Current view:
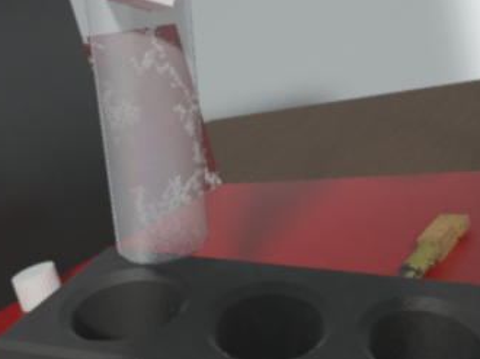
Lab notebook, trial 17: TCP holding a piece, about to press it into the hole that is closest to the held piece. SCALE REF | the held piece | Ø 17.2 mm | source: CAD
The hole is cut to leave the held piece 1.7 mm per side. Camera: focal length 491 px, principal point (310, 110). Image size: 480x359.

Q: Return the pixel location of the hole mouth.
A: (127, 299)
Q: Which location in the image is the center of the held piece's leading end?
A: (165, 243)
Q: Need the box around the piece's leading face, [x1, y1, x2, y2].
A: [123, 224, 205, 264]
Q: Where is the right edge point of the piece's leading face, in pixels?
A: (205, 235)
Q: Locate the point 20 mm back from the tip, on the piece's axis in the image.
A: (154, 145)
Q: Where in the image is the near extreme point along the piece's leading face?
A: (168, 263)
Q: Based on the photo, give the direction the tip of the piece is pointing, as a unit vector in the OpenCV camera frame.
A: [0.02, 0.97, 0.24]
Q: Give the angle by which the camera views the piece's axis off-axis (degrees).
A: 62
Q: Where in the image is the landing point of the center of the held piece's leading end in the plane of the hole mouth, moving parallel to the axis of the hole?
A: (167, 293)
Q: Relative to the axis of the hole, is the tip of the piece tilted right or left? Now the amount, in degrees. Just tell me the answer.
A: 3° right
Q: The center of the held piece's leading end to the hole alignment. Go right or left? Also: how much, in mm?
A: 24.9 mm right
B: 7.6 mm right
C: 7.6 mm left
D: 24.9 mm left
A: C
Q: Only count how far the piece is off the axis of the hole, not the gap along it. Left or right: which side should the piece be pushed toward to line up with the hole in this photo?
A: left
